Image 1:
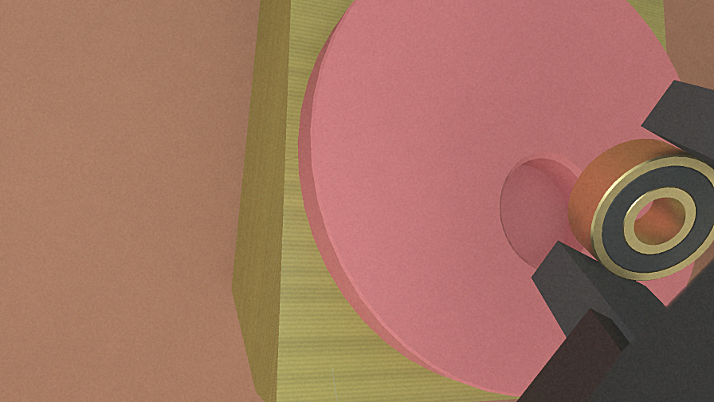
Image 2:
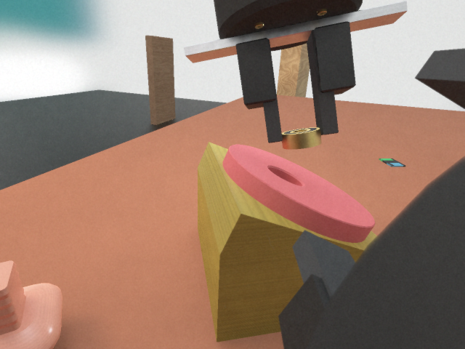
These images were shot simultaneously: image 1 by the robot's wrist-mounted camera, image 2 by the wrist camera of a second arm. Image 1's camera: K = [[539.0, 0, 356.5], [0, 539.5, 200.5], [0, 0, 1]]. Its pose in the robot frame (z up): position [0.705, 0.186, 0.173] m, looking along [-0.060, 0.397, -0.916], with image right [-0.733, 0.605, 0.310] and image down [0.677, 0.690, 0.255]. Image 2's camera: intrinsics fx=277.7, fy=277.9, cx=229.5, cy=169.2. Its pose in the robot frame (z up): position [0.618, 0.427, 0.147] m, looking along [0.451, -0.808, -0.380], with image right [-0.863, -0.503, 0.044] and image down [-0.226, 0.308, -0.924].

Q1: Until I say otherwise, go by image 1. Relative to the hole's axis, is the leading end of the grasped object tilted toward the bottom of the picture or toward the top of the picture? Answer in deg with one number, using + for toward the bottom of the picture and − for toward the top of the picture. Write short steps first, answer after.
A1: Leading end at [630, 200]
10 mm back along its center line: [662, 223]
If it were straight, that would be at [678, 193]
The difference has a component of 28.1 px toward the bottom of the picture
At about 5.92 px/mm, that's 28.1 / 5.92 = 4.7 mm
Its back end leans asin(4.7 / 10) = 28° that way, so its leading end points toward the top of the picture
Final answer: -28

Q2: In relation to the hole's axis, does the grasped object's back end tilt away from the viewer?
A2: no

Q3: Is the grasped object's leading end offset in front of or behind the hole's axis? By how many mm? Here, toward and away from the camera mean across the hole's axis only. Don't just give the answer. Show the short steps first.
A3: Image 1: leading end at [630, 200], hole at [551, 211]
Image 2: leading end at [301, 145], hole at [286, 175]
Let g be the gap along the axis, d the offset away from image 1's camera, and s the offset downward in image 1
s ≈ 0.2 mm
In image 1 it looks 14.2 mm out along the axis: 0.65 g + 0.76 d = 14.2
In image 2 it looks 21.5 mm out along the axis: 0.98 g - 0.15 d - 0.14 s = 21.5
Solving: g = 22.0 mm, d = -0.1 mm
Final answer: 0.1 mm in front
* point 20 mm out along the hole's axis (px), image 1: [621, 200]
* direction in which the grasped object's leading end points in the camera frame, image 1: [-0.09, -0.40, 0.91]
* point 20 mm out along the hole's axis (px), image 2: [300, 148]
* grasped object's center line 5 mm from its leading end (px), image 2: [300, 137]
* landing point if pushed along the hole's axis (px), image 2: [285, 175]
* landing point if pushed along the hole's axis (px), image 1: [550, 213]
